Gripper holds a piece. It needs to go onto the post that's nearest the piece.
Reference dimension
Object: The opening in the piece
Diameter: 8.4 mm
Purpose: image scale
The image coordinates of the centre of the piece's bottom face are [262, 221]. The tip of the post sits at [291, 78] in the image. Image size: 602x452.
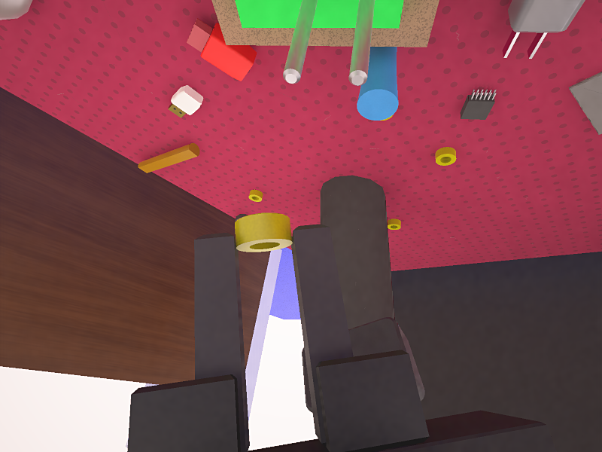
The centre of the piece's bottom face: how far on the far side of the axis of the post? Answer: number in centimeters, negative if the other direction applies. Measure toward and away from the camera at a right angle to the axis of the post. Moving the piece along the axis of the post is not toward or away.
0.20
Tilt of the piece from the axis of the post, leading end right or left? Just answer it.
Left
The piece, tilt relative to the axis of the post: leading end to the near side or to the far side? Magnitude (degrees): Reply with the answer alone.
Near side, 6.9°
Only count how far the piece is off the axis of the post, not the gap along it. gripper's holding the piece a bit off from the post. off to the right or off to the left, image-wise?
to the right
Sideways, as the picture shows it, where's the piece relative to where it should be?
Too far right
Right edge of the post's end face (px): [296, 80]
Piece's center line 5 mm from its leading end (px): [264, 238]
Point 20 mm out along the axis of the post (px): [280, 122]
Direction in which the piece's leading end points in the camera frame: [-0.12, -0.96, 0.26]
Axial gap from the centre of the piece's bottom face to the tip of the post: 5.48 cm
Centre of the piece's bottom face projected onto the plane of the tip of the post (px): [294, 84]
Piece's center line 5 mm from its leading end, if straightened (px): [258, 237]
